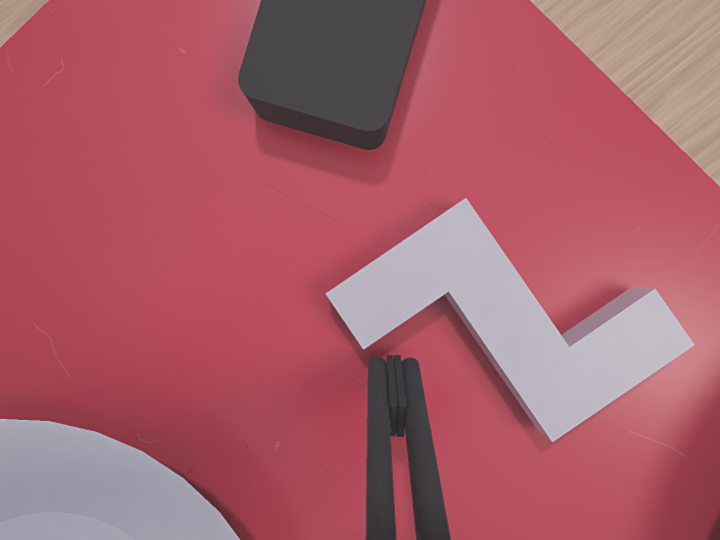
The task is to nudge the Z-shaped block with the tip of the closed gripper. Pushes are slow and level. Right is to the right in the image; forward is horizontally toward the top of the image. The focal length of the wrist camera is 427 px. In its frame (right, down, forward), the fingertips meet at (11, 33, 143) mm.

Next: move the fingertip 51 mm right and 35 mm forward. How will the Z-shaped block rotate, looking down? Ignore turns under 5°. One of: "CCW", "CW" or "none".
CW

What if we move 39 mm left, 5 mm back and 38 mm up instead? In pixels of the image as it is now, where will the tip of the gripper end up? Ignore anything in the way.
(245, 421)

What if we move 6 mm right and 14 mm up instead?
(414, 378)

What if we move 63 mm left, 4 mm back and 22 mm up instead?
(177, 399)

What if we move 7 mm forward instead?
(392, 347)
